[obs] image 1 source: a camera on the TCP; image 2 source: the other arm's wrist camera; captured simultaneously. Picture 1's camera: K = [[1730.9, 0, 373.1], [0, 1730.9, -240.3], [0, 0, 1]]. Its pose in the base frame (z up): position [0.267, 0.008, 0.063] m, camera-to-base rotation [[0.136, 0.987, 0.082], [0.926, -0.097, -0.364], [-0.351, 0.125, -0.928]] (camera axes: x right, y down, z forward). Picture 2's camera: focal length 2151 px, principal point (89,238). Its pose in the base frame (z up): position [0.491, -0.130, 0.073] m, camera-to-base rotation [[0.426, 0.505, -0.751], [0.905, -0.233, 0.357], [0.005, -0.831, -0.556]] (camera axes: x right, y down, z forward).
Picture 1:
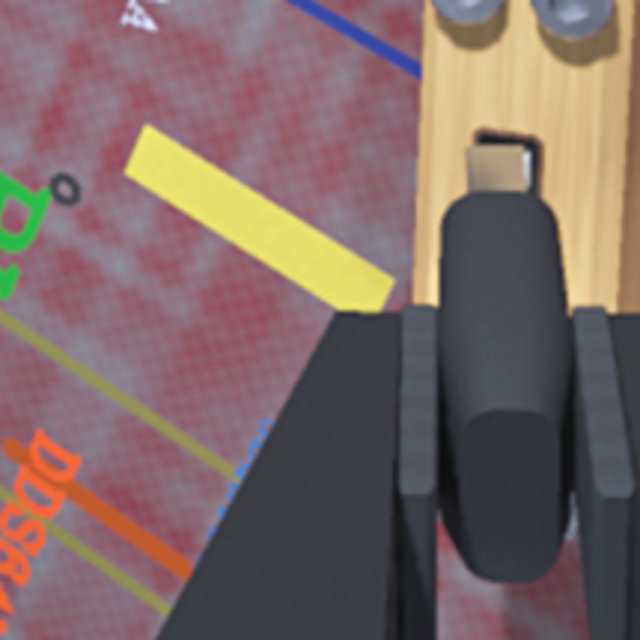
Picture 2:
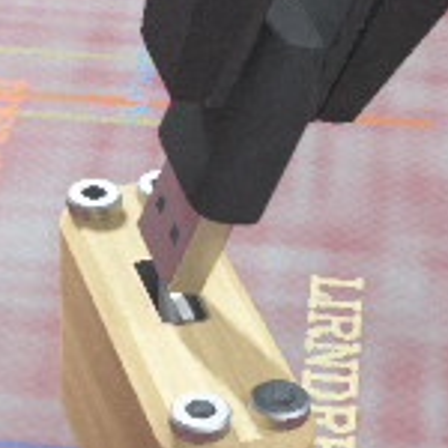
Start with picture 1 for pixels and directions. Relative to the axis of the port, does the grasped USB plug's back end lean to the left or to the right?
Right

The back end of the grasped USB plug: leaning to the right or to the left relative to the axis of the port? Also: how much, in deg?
Right, 18°

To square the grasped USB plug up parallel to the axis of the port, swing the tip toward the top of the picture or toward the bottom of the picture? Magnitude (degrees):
Down, 7°

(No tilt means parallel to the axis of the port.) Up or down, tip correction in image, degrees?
Down 7°

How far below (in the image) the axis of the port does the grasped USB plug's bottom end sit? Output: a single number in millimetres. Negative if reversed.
-1.1

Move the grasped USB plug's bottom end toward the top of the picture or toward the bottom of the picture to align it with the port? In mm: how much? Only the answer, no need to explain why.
Down, 1.1 mm

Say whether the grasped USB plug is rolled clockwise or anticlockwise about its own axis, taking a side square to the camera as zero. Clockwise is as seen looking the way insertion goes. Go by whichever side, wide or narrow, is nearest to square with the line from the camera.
Clockwise
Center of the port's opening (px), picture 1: (504,211)
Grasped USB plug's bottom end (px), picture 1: (494,213)
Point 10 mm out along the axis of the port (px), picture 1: (467,259)
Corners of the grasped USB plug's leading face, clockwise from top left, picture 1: (465,144), (523,144), (522,281), (465,280)
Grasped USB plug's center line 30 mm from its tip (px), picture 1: (507,458)
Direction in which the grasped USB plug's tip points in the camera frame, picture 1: [0.04, -0.26, 0.97]
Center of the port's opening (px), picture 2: (169,289)
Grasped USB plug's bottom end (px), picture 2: (167,260)
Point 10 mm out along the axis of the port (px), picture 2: (171,215)
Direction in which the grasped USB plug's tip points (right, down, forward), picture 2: [-0.34, 0.77, 0.55]
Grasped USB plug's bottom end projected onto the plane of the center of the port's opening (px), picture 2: (166,284)
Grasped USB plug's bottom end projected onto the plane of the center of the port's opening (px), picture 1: (506,198)

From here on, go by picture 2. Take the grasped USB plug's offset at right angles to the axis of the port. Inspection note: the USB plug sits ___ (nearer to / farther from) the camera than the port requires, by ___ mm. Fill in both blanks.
Farther from, 1.1 mm
